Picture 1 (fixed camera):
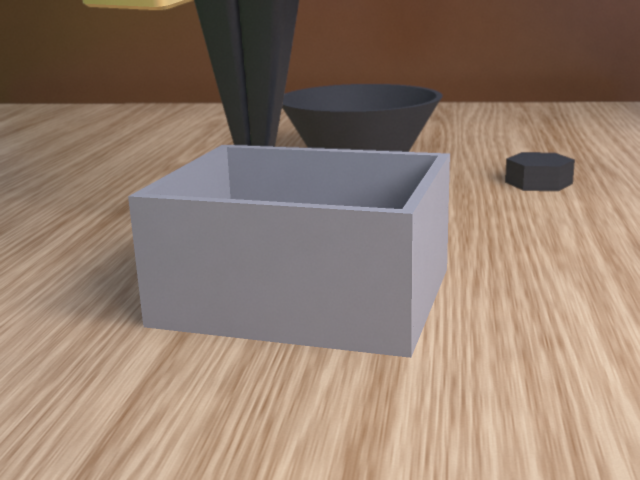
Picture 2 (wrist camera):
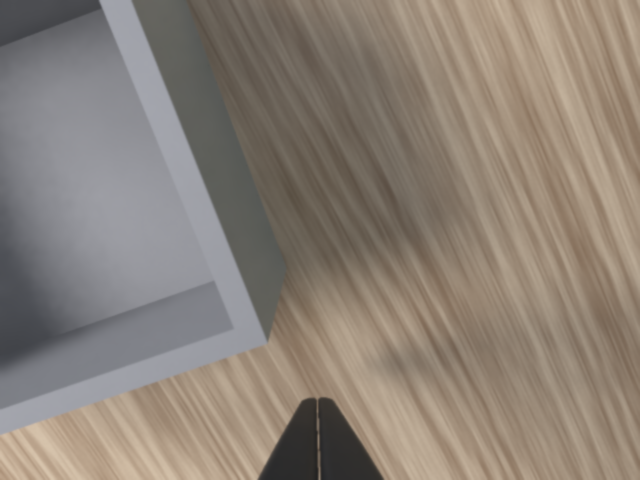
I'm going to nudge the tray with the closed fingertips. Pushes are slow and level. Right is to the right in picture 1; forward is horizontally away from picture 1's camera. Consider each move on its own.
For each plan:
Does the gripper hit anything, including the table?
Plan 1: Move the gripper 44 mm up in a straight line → No
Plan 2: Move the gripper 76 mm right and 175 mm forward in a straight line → Yes
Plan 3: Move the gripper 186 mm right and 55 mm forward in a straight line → No
